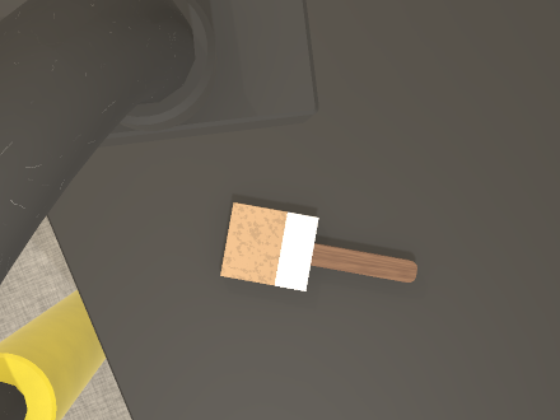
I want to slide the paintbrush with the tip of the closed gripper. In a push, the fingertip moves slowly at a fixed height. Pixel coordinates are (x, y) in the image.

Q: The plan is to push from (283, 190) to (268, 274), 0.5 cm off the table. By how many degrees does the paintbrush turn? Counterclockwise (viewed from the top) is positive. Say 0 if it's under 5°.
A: 34
